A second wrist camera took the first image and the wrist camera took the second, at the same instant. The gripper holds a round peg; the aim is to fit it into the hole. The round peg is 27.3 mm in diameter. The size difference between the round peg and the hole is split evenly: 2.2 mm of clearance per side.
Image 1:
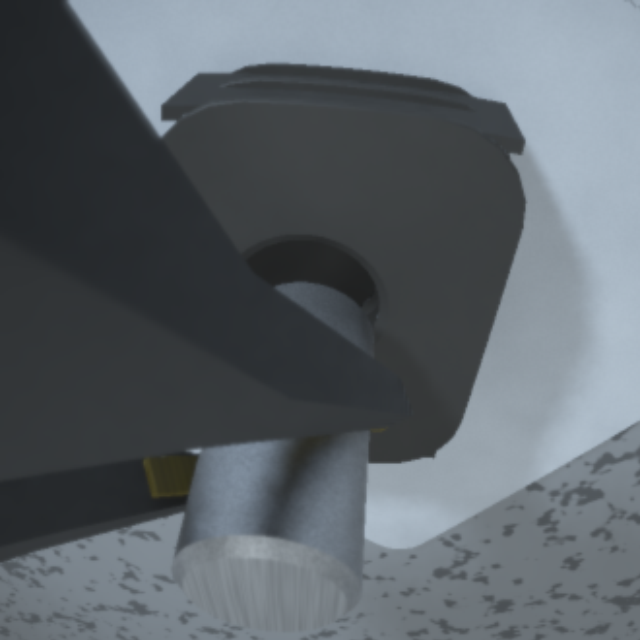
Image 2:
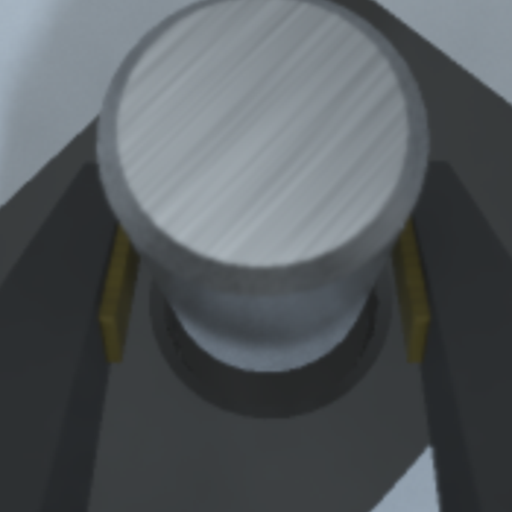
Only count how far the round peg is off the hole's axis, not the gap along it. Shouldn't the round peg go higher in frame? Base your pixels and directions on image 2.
No
